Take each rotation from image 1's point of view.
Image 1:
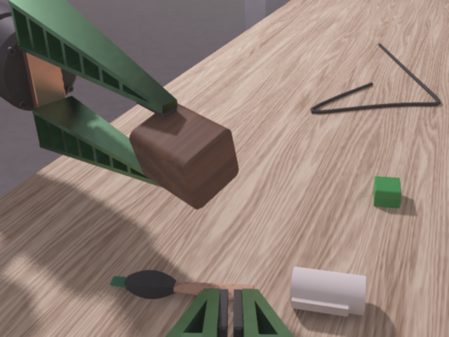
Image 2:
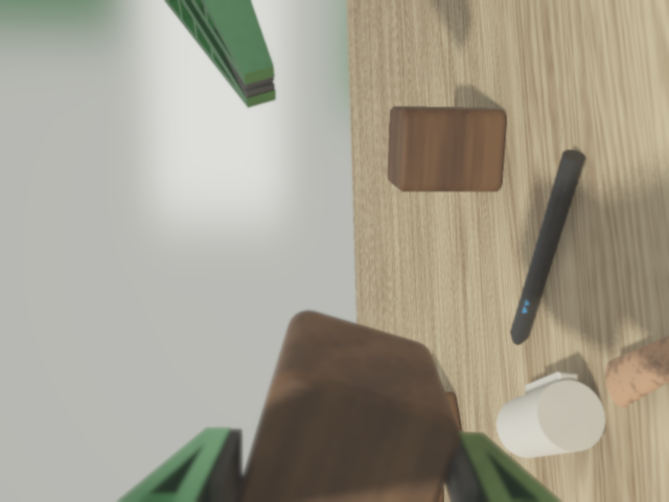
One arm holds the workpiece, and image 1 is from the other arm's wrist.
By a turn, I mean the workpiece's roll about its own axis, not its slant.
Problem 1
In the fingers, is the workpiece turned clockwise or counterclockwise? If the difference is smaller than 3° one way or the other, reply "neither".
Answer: counterclockwise
